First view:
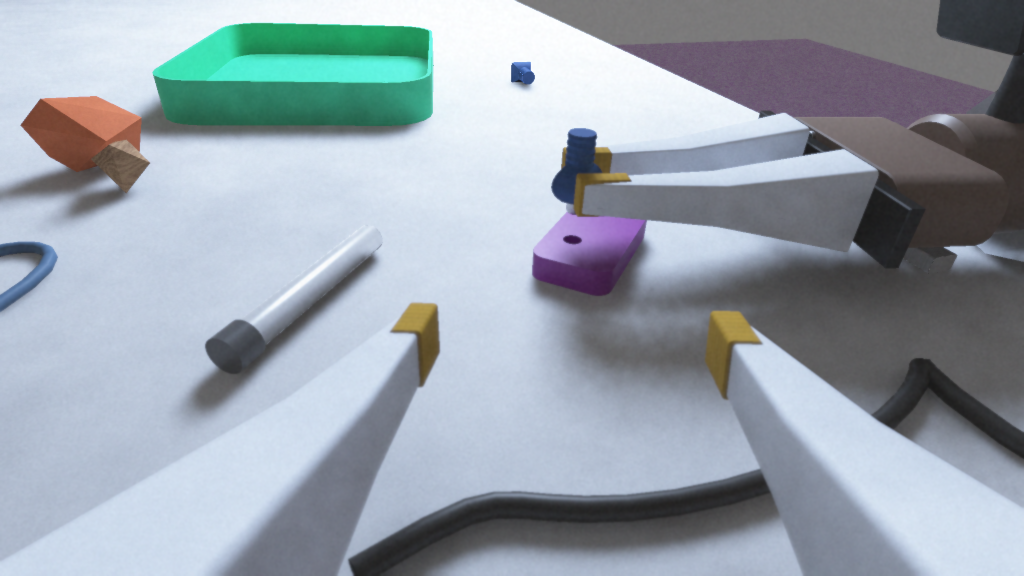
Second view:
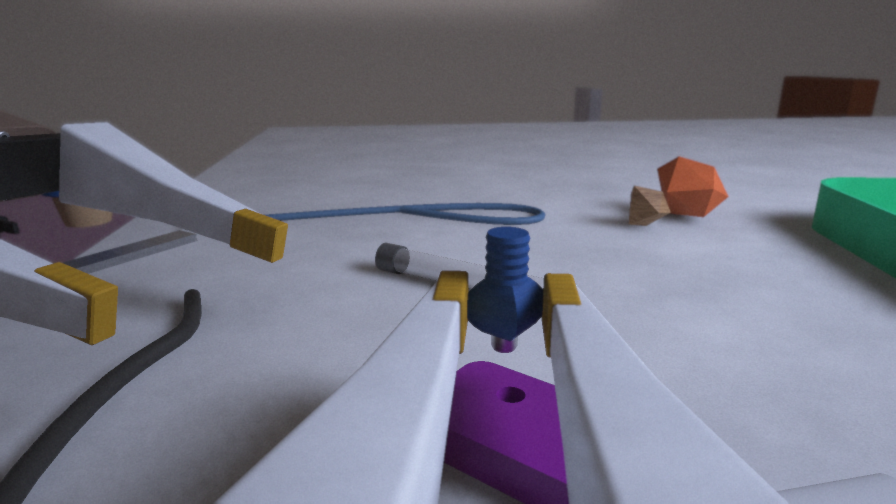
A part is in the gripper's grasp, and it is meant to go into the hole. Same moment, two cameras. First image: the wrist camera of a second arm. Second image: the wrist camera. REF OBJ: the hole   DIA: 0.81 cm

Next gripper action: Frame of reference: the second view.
Shift the part 2.3 mm right and 0.8 mm to the near side. Then guide it straight in.
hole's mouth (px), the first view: [572, 239]
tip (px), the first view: [574, 211]
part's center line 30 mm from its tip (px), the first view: [581, 139]
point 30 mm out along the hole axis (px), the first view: [579, 172]
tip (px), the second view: [503, 347]
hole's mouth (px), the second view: [511, 394]
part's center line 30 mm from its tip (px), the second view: [507, 243]
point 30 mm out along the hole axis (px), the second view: [514, 295]
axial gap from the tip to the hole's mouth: 14.2 mm
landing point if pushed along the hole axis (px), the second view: [502, 392]
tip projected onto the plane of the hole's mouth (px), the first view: [571, 242]
